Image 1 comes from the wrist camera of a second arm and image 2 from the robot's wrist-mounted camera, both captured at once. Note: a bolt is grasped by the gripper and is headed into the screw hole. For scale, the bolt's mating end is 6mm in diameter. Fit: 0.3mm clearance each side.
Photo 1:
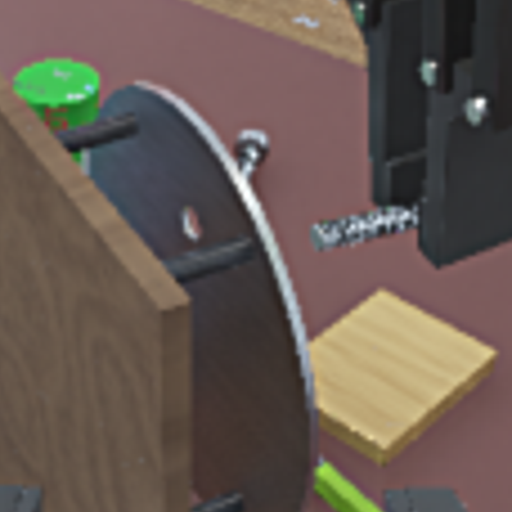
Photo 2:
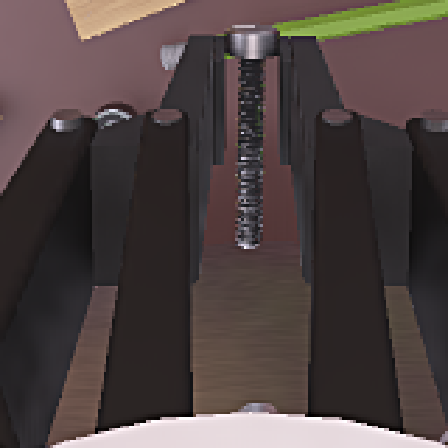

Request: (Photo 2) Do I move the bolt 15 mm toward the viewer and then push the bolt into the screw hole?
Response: Not yet. Swing the bolt's rear end 3 degrees to the left and 4 degrees toward the viewer, pivoting on its tip. Then make that move, and guide it straight in.
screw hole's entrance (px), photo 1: (199, 220)
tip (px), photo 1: (316, 237)
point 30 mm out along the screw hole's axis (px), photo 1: (330, 179)
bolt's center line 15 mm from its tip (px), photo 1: (378, 224)
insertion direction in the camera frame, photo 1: [-0.87, 0.28, -0.40]
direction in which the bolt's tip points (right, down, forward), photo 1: [-0.90, 0.19, -0.40]
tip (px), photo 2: (248, 242)
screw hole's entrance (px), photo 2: (257, 419)
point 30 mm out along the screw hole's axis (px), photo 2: (251, 269)
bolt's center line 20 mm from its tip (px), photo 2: (250, 147)
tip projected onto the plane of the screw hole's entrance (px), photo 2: (254, 371)
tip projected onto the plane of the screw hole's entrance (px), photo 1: (196, 277)

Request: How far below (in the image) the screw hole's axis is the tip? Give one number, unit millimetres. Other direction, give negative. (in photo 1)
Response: 10
